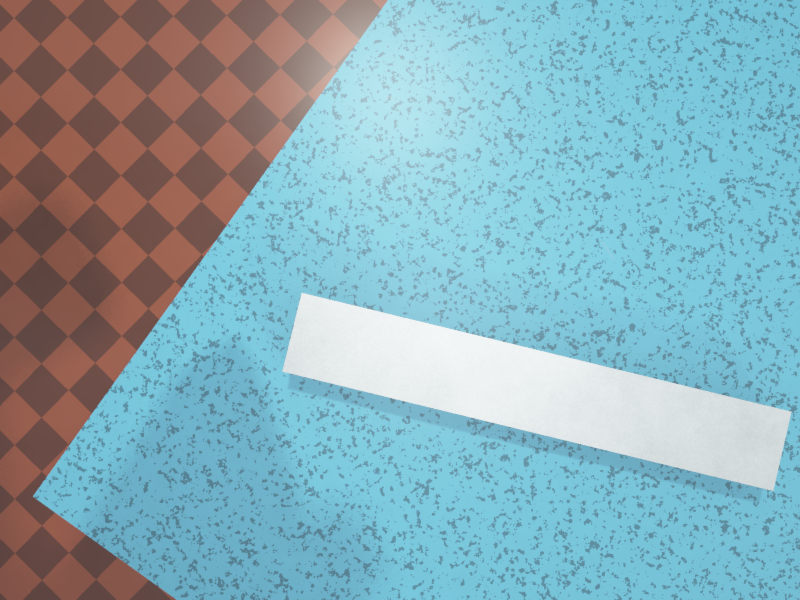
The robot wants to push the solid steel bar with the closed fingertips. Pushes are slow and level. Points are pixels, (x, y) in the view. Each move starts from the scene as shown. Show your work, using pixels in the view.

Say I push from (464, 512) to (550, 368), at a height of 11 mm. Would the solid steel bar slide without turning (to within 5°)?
Center of mass: (532, 389)
Looking along the push, its line passes 1 mm right of the center of mass.
That leaves almost no lever to turn it.
Answer: Yes.

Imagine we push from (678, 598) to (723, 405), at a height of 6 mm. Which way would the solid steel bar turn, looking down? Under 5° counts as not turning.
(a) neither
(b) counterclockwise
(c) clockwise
Center of mass: (532, 389)
Looking along the push, its line passes 68 mm right of the center of mass.
Pushing on the right turns it counterclockwise.
Answer: b

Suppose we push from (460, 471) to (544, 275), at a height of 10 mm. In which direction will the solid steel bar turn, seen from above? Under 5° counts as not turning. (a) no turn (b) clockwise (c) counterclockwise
Center of mass: (532, 389)
Looking along the push, its line passes 12 mm left of the center of mass.
Pushing on the left turns it clockwise.
Answer: b

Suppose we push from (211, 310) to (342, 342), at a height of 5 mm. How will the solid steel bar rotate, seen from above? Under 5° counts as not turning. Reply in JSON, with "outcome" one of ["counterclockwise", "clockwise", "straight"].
Center of mass: (532, 389)
The line of the push goes through the center of mass.
That leaves almost no lever to turn it.
Answer: {"outcome": "straight"}

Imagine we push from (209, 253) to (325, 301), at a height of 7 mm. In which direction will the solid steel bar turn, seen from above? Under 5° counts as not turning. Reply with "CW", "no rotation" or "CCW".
Center of mass: (532, 389)
The line of the push goes through the center of mass.
That leaves almost no lever to turn it.
Answer: no rotation

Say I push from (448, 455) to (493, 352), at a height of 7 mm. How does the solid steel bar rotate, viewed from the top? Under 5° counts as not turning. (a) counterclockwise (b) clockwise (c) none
Center of mass: (532, 389)
Looking along the push, its line passes 18 mm left of the center of mass.
Pushing on the left turns it clockwise.
Answer: b

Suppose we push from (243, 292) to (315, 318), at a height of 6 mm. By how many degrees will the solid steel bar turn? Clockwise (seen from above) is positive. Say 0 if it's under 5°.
Center of mass: (532, 389)
Looking along the push, its line passes 3 mm right of the center of mass.
That leaves almost no lever to turn it.
Answer: 0

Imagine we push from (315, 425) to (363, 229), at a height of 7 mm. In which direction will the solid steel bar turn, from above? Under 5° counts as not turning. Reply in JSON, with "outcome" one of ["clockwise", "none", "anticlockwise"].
Center of mass: (532, 389)
Looking along the push, its line passes 71 mm left of the center of mass.
Pushing on the left turns it clockwise.
Answer: {"outcome": "clockwise"}
